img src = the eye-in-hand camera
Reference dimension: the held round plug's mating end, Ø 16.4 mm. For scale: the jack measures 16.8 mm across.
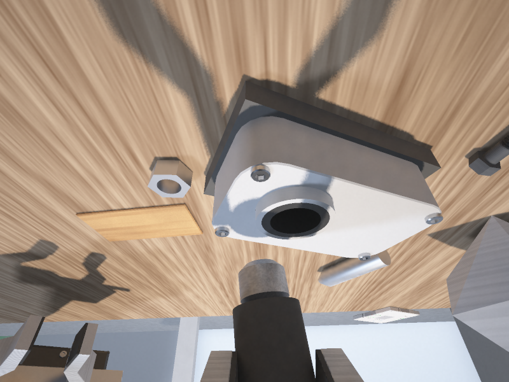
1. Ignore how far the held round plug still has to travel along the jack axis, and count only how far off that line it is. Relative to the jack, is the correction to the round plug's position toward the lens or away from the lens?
Toward the lens

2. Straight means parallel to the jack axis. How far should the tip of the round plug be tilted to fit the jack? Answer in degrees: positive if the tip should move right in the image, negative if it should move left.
+5.7°

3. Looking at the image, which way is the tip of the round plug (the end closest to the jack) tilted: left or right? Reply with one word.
left

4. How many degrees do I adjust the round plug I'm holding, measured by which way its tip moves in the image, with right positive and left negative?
5.7°

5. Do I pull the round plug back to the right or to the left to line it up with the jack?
right
